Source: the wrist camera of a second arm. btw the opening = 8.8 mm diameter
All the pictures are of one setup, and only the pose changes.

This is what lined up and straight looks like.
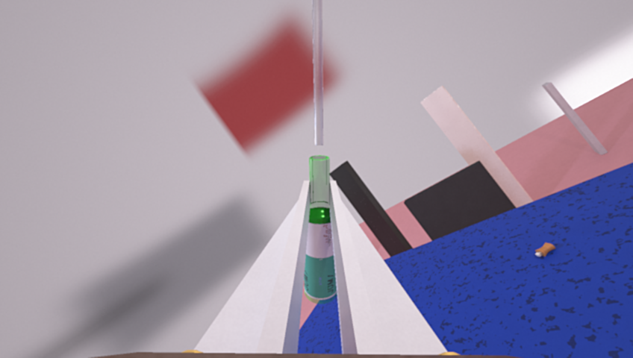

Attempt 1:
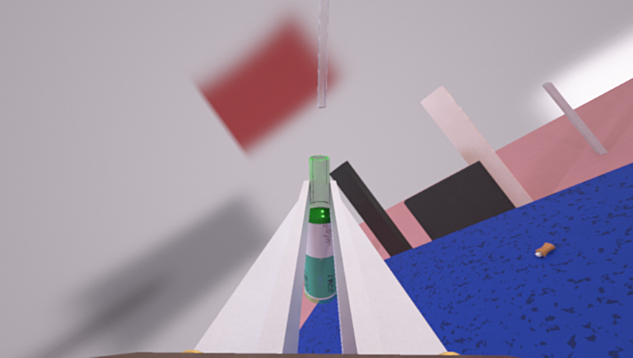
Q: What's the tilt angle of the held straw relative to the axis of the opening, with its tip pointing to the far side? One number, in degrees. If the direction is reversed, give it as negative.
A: -14
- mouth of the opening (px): (319, 157)
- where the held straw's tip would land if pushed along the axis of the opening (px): (322, 157)

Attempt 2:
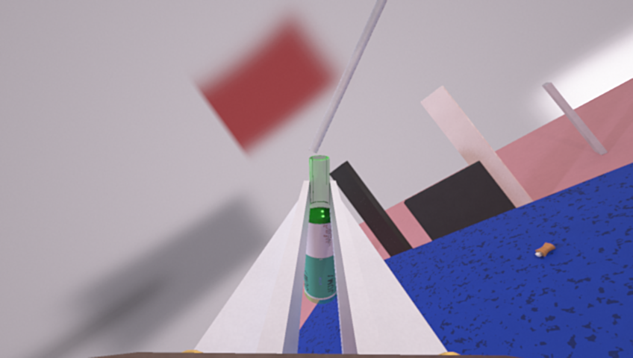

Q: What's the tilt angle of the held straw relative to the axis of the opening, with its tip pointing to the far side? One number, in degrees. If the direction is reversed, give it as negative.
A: -7
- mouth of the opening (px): (319, 157)
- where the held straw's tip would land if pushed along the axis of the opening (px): (313, 158)

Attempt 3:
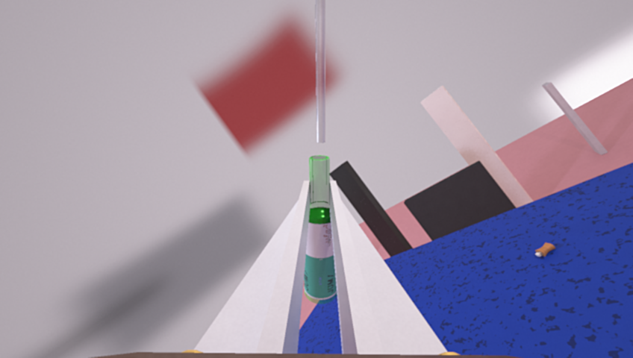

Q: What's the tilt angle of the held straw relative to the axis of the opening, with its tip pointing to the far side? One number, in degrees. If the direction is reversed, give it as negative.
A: 0
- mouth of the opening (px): (319, 157)
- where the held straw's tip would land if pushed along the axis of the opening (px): (321, 157)

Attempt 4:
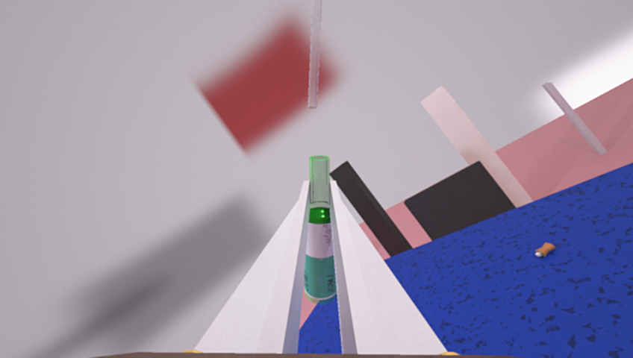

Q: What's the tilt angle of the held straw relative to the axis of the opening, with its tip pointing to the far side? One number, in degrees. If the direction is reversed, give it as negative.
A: -14
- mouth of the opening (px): (319, 157)
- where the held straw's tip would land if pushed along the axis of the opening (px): (313, 157)

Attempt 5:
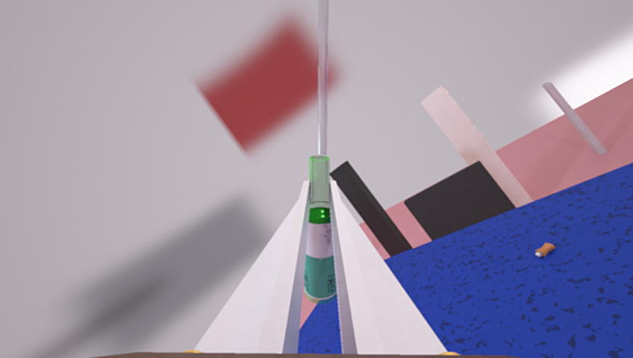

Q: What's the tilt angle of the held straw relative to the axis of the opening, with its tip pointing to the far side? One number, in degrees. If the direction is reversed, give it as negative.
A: -4
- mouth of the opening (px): (319, 157)
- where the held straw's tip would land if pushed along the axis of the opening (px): (322, 158)

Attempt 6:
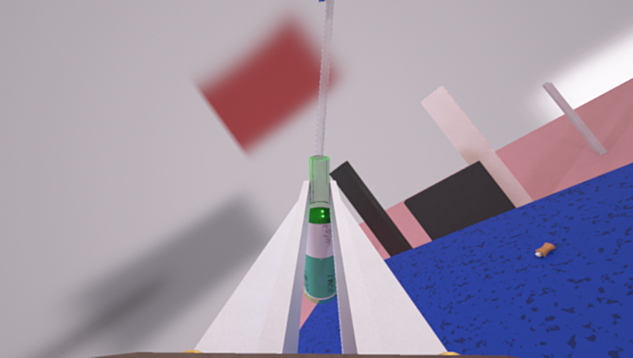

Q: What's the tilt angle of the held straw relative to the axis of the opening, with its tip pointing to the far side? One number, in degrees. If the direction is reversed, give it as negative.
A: -20
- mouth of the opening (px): (319, 157)
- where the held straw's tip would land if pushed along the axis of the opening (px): (318, 157)

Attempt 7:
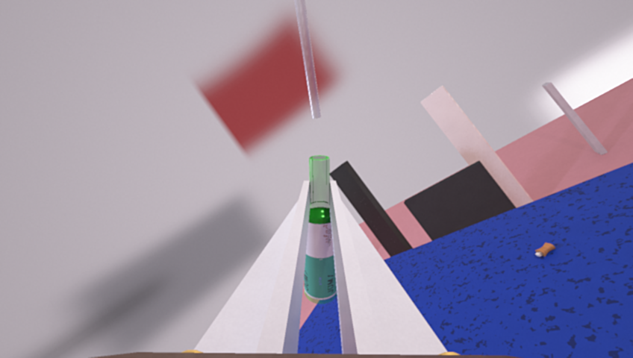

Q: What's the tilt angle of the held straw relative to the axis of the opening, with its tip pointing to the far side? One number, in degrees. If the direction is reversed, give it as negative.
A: 3
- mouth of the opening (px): (319, 157)
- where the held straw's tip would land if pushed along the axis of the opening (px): (317, 157)
